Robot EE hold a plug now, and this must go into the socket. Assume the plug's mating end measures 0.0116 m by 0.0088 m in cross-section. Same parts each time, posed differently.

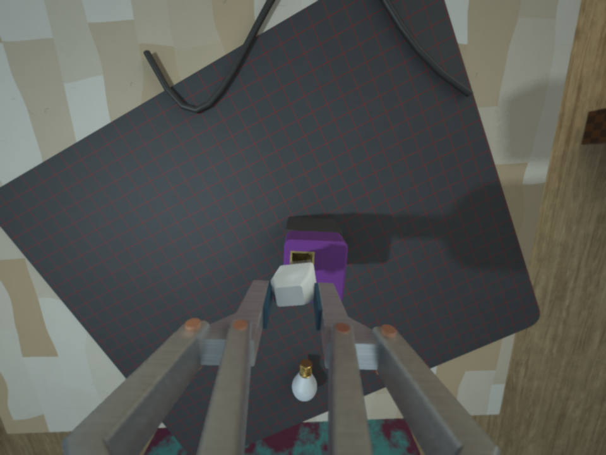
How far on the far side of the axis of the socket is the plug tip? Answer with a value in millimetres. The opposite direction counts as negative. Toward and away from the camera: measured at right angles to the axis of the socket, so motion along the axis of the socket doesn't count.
1.5
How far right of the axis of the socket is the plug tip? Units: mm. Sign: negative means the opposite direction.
-0.3
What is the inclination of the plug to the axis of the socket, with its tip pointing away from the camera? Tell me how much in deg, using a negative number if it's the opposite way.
2.7
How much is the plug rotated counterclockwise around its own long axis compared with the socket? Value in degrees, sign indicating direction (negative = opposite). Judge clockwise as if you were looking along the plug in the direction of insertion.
11.6
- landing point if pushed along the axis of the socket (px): (301, 261)
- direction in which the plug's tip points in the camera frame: [0.13, -0.19, 0.97]
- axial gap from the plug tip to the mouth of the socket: 7.0 mm

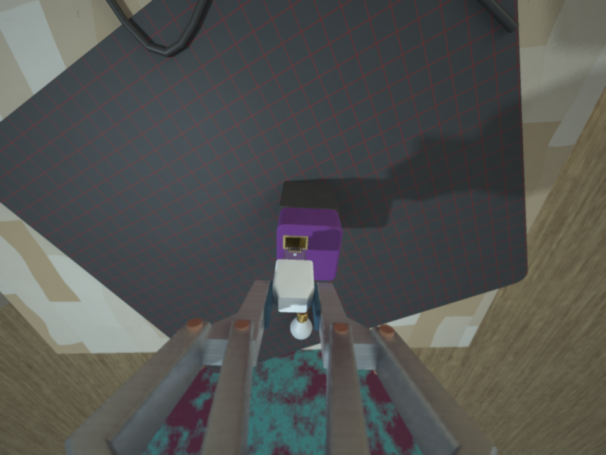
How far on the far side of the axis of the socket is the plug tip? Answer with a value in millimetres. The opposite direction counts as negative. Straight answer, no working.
0.0
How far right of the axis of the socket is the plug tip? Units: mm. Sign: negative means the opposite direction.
0.0
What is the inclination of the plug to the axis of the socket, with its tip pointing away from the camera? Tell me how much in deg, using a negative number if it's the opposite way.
0.0
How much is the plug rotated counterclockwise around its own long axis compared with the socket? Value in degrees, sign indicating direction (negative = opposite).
0.0
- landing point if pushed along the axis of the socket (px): (295, 242)
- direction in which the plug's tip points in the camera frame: [0.00, -0.51, 0.86]
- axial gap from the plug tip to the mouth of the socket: 9.2 mm

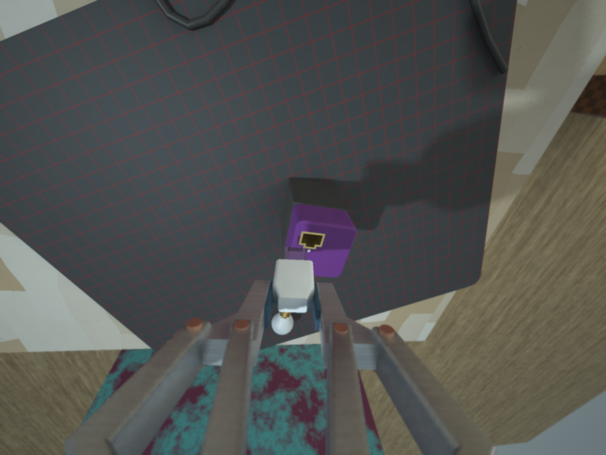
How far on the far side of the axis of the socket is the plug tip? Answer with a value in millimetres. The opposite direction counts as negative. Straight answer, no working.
-2.4
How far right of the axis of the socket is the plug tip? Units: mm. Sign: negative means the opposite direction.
-11.2
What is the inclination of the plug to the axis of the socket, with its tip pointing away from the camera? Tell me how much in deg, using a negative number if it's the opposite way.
2.2
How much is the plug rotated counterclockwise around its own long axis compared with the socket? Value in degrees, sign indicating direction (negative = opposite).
9.1
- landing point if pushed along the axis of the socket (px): (293, 239)
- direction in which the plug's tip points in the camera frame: [0.00, -0.51, 0.86]
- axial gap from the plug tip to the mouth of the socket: 12.0 mm

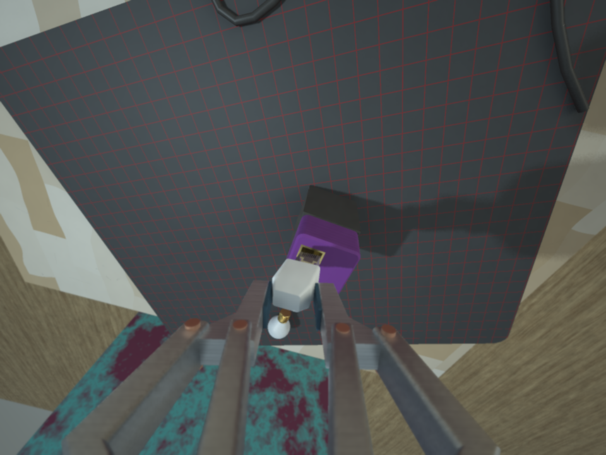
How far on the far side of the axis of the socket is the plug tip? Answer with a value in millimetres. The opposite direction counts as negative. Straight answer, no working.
0.0
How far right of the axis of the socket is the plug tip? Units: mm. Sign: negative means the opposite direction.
-0.1
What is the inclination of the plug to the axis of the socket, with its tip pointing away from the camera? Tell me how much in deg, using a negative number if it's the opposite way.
8.1
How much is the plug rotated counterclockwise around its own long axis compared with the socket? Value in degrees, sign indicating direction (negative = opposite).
15.4
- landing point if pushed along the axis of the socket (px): (310, 254)
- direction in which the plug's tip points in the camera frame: [0.29, -0.36, 0.89]
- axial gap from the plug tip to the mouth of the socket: 3.7 mm

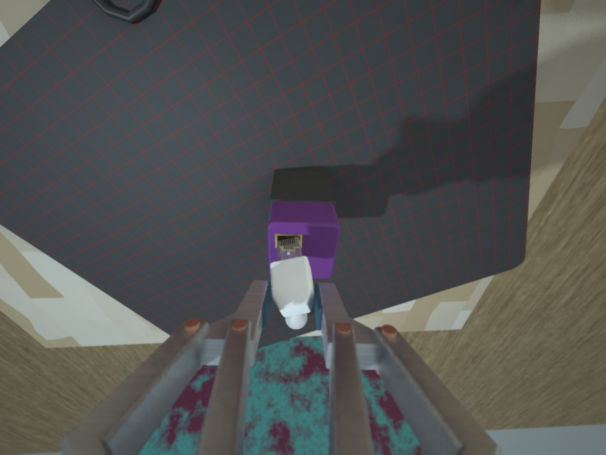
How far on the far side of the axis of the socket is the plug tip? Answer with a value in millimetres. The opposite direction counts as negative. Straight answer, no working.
-0.2
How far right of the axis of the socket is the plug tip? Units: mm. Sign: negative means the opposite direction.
0.2
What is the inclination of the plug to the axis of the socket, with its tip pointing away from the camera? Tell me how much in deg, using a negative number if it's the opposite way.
-11.7
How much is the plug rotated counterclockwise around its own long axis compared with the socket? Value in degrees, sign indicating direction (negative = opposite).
15.0
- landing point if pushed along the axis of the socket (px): (288, 240)
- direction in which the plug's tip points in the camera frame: [-0.11, -0.73, 0.67]
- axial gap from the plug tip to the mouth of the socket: 1.4 mm

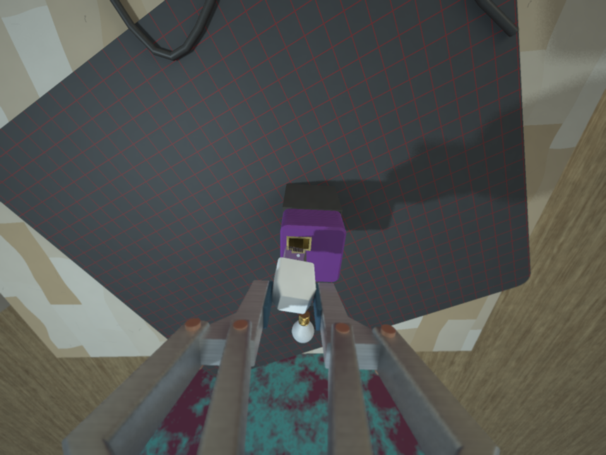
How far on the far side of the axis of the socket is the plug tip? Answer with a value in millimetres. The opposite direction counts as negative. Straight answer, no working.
-0.1
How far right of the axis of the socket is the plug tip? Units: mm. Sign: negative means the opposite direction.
-2.1
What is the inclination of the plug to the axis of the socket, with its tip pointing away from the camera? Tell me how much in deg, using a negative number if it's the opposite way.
-0.7
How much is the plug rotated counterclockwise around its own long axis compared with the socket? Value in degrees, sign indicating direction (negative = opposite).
-10.3
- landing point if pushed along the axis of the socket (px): (295, 243)
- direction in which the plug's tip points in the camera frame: [-0.01, -0.50, 0.86]
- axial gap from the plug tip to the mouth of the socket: 8.9 mm

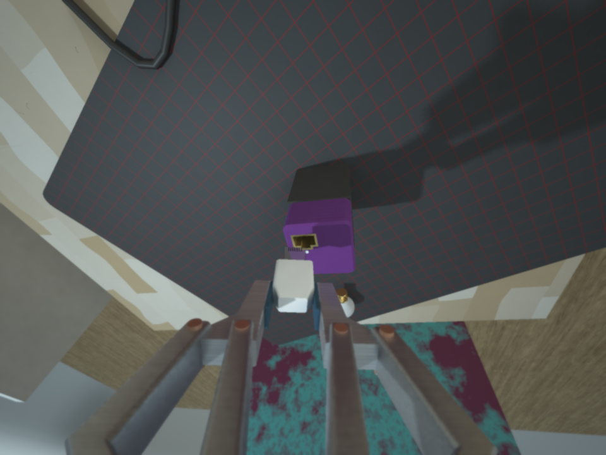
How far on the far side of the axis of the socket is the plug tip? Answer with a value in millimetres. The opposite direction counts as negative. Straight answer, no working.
3.6
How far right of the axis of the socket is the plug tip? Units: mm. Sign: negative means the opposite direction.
-4.2
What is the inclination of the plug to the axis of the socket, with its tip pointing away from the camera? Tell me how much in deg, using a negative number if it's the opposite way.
9.6
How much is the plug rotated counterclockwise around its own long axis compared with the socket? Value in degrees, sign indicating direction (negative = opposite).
-13.0
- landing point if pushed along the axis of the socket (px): (296, 244)
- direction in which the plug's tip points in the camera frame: [0.00, -0.51, 0.86]
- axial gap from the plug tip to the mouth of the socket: 6.4 mm

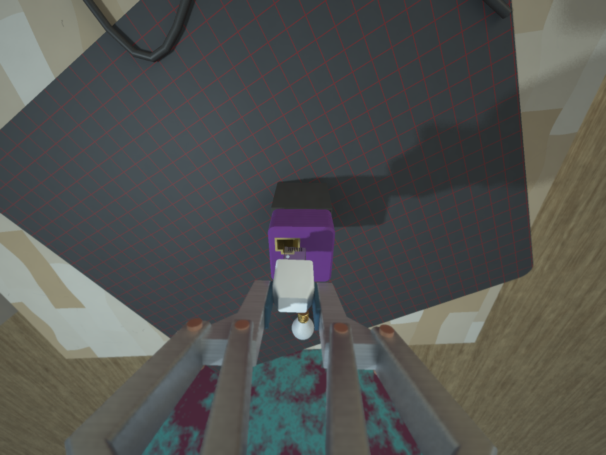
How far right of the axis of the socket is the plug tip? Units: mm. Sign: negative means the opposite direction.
4.6
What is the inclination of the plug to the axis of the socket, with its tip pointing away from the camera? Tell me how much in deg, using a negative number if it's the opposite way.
0.5
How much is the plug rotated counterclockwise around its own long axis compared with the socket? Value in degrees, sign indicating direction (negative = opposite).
-2.4
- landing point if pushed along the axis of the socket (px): (295, 244)
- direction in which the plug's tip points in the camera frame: [0.00, -0.51, 0.86]
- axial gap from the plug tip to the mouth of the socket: 6.9 mm
